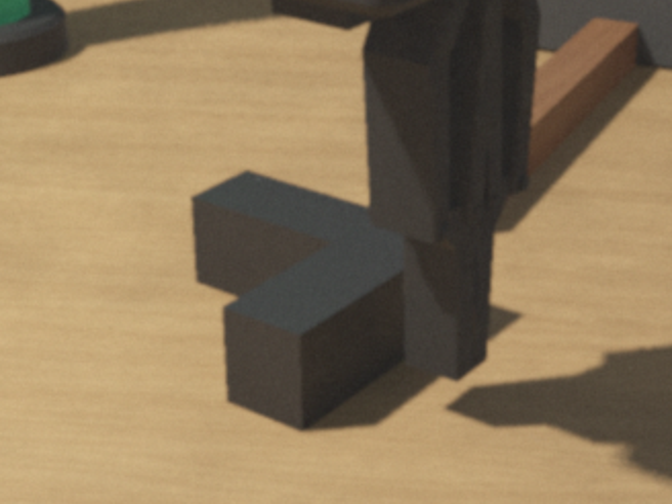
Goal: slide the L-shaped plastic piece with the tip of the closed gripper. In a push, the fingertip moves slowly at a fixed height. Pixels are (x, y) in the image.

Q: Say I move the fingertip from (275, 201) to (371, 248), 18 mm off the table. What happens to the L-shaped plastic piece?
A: It slides along with almost no turn.
